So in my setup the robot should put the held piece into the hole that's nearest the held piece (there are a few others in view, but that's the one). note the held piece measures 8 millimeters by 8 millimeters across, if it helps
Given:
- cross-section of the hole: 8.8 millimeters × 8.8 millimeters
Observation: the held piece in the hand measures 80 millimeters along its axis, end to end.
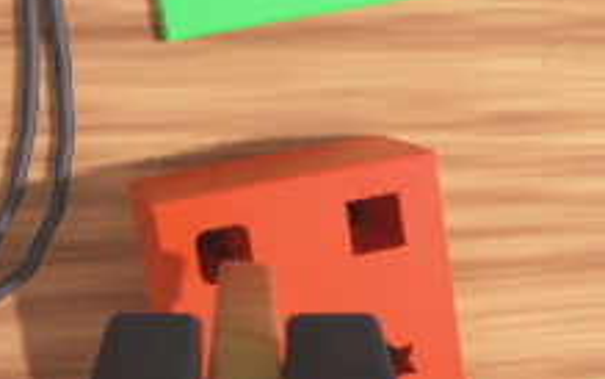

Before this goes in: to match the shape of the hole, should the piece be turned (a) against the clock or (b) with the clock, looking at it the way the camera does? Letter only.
a

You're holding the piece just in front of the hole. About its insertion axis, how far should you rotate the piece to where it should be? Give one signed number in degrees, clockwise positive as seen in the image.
-16.2°

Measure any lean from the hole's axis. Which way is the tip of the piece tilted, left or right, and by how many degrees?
Right, 11.9 degrees

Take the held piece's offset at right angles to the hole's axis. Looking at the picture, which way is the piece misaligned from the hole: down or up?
Down
